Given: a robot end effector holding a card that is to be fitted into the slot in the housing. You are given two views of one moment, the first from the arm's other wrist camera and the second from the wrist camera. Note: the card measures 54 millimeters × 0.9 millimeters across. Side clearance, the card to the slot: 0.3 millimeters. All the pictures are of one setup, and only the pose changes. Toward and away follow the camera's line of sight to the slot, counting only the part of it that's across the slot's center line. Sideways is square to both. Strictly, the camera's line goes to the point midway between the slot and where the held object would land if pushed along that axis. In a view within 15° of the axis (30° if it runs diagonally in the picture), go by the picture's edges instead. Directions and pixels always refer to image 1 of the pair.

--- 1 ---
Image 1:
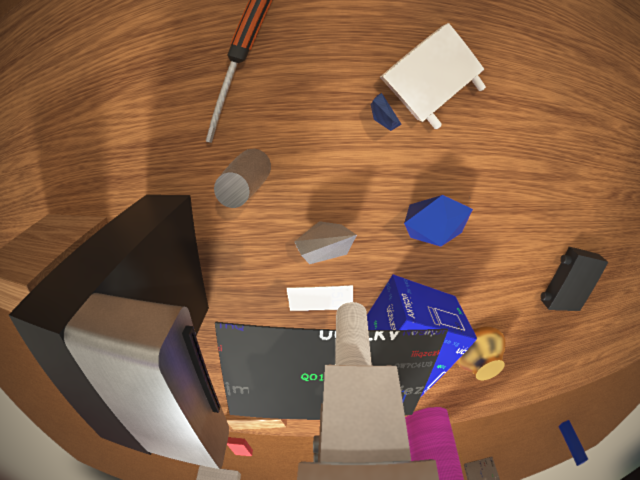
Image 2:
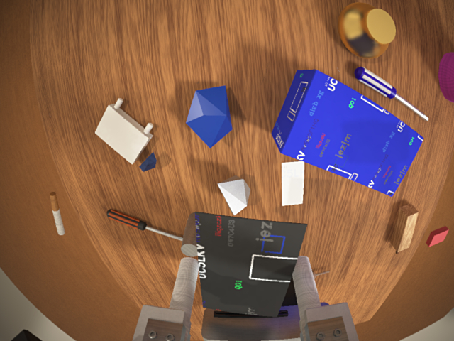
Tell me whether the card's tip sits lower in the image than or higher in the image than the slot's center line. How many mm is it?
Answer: higher, 2 mm
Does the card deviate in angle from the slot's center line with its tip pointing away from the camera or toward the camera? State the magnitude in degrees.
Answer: toward, 4°
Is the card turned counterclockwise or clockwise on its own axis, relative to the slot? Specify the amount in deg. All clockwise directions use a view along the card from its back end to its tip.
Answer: clockwise, 7°
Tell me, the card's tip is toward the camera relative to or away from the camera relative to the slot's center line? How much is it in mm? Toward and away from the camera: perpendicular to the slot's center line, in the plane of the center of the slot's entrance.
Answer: toward, 9 mm
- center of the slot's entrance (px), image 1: [207, 376]
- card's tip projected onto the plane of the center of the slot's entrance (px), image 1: [200, 371]

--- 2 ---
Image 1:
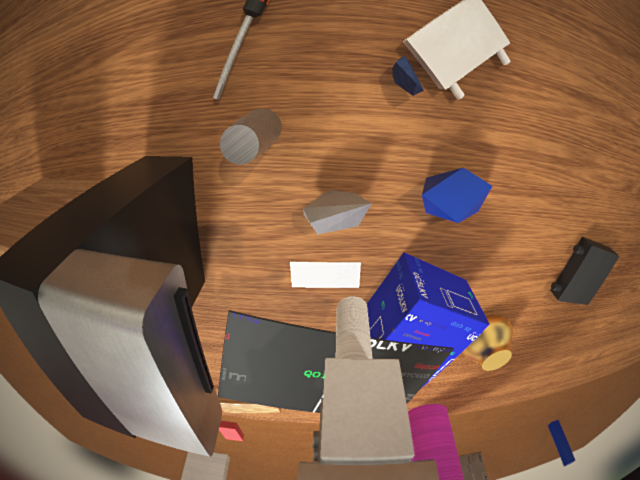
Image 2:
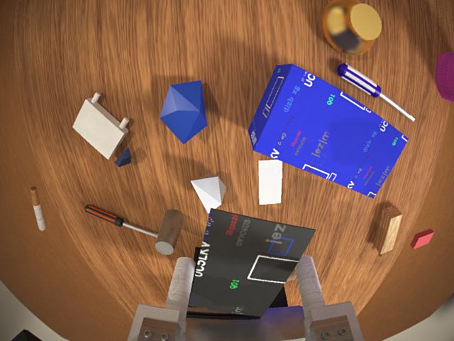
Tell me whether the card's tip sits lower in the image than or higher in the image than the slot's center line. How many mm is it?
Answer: lower, 3 mm
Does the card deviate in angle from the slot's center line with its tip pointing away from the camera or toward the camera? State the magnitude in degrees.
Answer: toward, 12°
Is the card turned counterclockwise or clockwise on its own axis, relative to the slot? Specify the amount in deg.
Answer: clockwise, 2°
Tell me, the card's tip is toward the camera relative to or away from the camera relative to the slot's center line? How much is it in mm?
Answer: away, 2 mm
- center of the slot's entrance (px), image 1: [200, 350]
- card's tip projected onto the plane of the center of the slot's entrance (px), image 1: [200, 357]

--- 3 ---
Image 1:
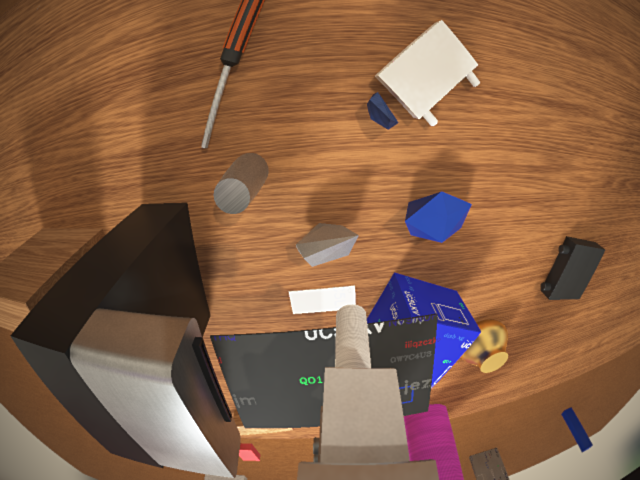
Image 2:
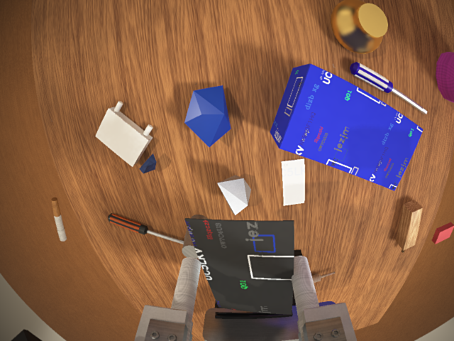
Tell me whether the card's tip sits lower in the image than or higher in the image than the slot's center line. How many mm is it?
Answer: 0 mm
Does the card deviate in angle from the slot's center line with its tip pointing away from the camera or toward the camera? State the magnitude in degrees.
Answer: away, 6°
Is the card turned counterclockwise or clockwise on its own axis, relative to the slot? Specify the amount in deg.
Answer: clockwise, 13°
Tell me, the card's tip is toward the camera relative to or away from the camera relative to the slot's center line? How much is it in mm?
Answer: 0 mm
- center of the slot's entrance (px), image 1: [218, 386]
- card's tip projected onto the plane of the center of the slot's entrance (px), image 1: [218, 386]

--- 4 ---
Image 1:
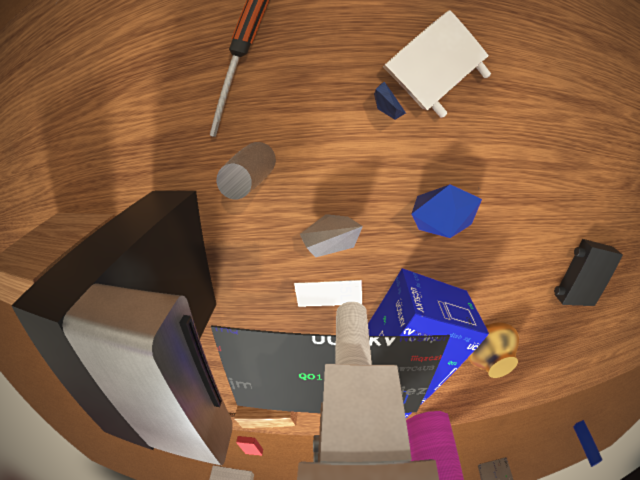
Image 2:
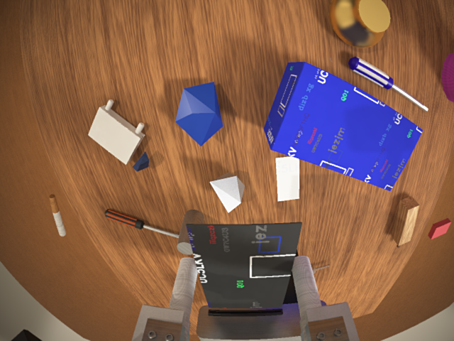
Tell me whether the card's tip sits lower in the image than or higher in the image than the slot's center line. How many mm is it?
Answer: 0 mm
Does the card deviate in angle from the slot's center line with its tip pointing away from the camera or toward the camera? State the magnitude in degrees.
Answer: 0°
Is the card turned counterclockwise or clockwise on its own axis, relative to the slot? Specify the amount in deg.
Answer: 0°
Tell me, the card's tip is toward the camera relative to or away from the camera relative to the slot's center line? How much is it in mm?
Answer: 0 mm
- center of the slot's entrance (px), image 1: [206, 368]
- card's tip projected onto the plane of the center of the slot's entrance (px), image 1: [206, 368]
